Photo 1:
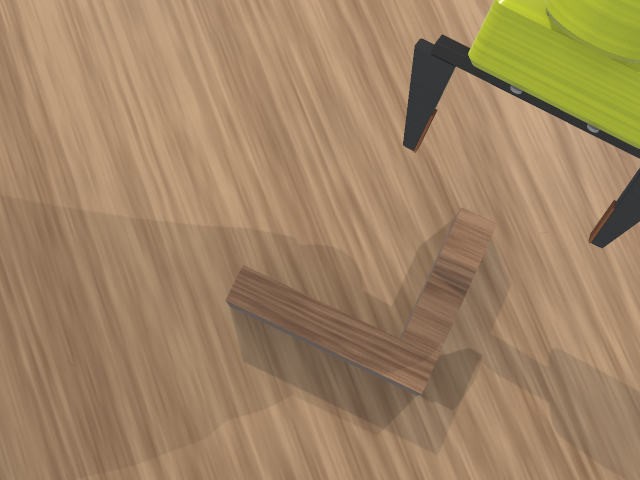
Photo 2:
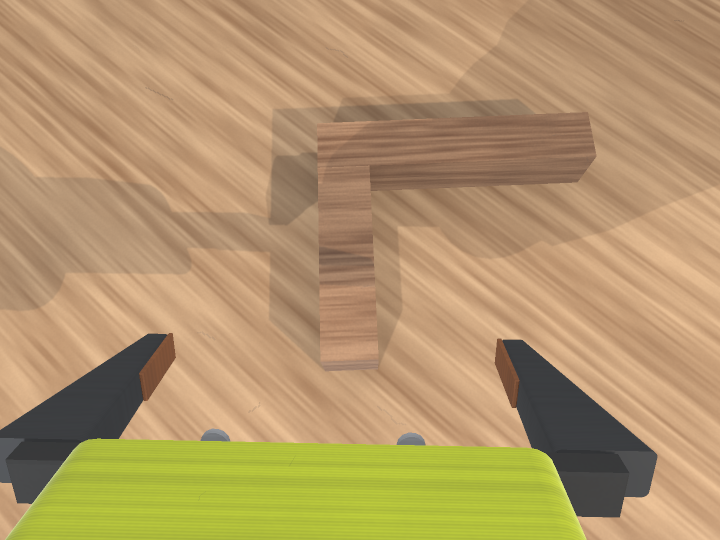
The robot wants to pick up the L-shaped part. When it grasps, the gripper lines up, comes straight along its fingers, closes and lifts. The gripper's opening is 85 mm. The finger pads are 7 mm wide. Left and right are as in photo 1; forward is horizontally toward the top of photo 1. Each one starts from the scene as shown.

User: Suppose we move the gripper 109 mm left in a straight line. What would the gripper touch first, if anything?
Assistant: Nothing

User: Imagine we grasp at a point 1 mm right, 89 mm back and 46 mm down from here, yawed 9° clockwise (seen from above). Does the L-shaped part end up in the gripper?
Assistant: No.

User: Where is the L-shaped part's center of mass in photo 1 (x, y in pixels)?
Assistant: (378, 311)
